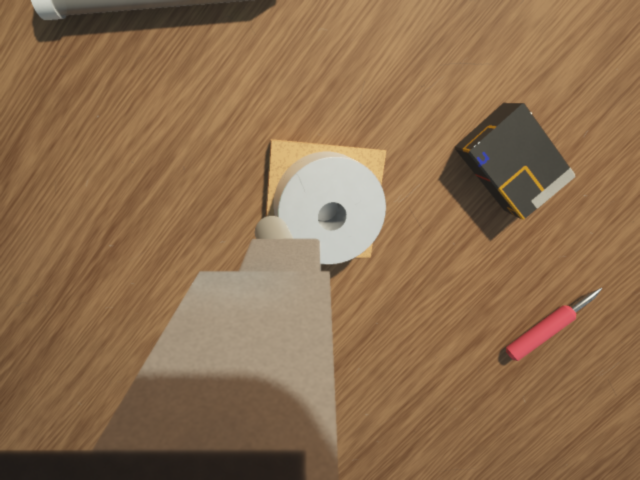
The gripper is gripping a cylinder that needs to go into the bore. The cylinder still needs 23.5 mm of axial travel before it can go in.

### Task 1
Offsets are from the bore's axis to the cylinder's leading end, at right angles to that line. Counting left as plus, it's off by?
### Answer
32.0 mm
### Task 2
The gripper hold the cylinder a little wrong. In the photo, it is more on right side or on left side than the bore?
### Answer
Left side
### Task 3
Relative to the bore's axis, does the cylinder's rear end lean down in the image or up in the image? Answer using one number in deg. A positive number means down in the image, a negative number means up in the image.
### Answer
2
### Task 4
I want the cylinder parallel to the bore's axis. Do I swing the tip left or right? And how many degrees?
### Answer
right, 1°
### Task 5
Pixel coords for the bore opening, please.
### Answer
(332, 216)
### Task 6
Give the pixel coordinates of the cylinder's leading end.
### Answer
(271, 231)
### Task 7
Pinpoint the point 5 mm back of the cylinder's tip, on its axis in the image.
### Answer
(273, 235)
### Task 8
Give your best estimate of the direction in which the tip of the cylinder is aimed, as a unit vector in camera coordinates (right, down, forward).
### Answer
[-0.23, -0.35, 0.91]
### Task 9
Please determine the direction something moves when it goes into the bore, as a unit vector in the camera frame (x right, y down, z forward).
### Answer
[-0.21, -0.32, 0.92]
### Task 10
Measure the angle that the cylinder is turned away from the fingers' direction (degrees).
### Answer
14°
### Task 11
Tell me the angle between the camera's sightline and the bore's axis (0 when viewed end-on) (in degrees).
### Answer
21°
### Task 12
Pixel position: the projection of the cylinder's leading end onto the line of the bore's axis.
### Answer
(345, 231)
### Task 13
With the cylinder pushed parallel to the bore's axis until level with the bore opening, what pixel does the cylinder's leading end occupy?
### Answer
(265, 216)
